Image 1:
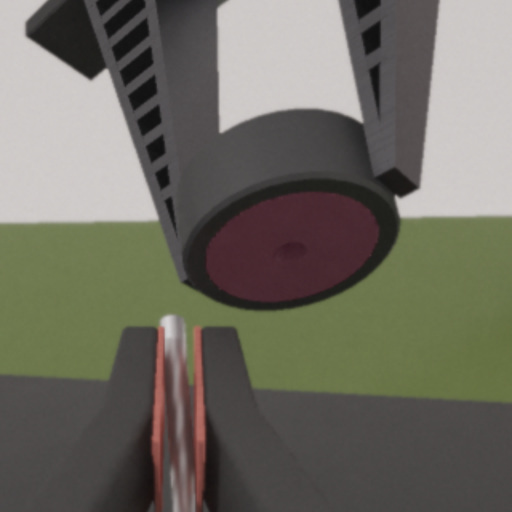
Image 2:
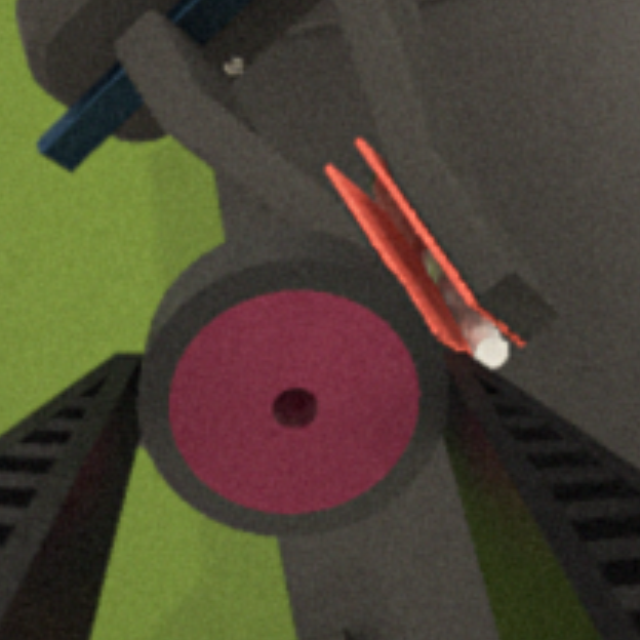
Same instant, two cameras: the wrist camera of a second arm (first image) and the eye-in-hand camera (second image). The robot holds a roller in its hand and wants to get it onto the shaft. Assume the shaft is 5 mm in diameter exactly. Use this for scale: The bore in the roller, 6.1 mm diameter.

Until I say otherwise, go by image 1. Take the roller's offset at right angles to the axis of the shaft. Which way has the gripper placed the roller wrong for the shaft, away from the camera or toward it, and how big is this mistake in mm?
Toward the camera, 17.9 mm.
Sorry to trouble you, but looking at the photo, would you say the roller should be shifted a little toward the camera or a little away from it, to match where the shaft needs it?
away
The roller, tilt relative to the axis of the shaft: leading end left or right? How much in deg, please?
2.2° right
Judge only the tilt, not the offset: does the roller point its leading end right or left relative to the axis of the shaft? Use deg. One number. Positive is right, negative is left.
+2.2
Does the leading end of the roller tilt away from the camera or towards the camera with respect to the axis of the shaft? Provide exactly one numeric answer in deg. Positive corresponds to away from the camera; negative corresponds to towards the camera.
-3.5
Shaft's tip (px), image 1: [172, 321]
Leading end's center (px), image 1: [290, 252]
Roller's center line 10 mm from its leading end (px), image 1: [282, 209]
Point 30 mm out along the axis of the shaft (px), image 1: [163, 201]
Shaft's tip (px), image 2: [492, 352]
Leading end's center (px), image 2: [286, 362]
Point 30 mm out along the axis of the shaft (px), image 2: [547, 446]
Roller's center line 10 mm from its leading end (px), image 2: [292, 393]
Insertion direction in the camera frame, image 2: [-0.06, -0.23, 0.97]
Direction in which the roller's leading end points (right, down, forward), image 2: [-0.12, -0.26, 0.96]
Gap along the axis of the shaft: 0.15 cm
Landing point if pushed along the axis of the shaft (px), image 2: [286, 358]
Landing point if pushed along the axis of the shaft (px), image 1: [291, 259]
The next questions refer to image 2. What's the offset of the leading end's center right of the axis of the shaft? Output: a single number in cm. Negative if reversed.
-2.89
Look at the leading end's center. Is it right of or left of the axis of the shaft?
Left
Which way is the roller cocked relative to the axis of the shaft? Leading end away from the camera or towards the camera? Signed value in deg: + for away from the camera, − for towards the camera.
-2.6
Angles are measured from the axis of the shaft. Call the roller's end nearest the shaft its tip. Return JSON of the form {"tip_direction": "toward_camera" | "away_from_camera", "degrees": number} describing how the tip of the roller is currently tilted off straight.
{"tip_direction": "toward_camera", "degrees": 2.6}
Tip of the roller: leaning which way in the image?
Left
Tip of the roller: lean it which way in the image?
Right
